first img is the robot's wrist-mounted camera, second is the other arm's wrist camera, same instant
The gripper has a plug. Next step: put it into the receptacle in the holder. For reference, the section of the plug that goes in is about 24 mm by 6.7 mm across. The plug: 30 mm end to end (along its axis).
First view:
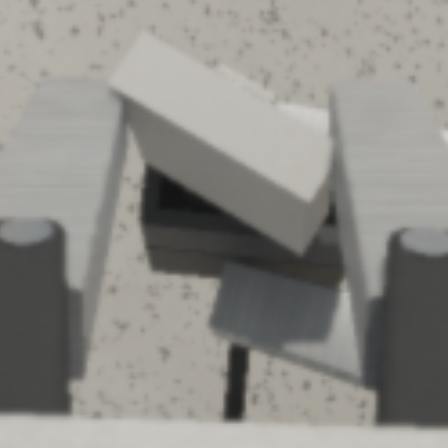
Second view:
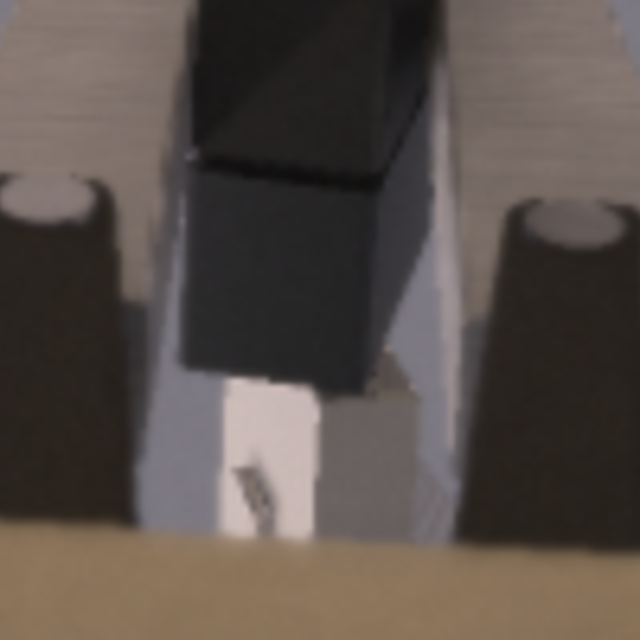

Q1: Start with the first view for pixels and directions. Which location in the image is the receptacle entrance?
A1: (253, 191)

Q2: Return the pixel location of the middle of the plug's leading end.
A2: (234, 185)

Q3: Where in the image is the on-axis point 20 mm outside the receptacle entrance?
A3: (257, 148)

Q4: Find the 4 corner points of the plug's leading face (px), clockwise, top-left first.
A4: (170, 118), (328, 211), (301, 256), (142, 160)

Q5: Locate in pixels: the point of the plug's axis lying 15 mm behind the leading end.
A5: (229, 153)

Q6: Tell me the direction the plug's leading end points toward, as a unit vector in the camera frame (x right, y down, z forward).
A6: [0.09, 0.33, 0.94]

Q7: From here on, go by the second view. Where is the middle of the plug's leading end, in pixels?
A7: (320, 311)

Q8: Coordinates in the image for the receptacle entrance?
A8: (313, 290)

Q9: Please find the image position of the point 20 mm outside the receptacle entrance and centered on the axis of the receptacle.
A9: (295, 558)

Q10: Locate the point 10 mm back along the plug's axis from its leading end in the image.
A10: (313, 441)

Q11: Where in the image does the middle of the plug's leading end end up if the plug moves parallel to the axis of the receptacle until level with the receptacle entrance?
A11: (323, 276)

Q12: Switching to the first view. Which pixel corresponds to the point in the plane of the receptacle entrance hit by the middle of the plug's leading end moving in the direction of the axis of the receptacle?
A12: (234, 190)

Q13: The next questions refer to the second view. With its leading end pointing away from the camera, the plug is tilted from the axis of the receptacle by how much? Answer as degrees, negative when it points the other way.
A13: -2.9

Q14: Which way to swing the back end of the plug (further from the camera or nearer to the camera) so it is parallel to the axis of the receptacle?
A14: nearer

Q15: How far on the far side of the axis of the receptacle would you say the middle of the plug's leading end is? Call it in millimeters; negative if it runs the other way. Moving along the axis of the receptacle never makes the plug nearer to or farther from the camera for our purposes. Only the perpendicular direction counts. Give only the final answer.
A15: 2

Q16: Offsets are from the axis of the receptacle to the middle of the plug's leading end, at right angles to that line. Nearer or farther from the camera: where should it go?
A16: nearer

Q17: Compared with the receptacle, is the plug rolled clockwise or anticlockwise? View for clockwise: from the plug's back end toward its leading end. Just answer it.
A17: clockwise

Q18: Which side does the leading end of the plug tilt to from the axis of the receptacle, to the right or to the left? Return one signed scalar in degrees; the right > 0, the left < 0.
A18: -0.6

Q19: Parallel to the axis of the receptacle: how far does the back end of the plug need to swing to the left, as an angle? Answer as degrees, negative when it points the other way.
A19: 0.6

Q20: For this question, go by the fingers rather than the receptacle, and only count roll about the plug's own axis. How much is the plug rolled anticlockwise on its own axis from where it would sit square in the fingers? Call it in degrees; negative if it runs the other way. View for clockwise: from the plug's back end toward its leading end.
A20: -30.8

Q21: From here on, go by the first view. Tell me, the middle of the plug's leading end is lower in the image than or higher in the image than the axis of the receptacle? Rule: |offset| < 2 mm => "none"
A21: none
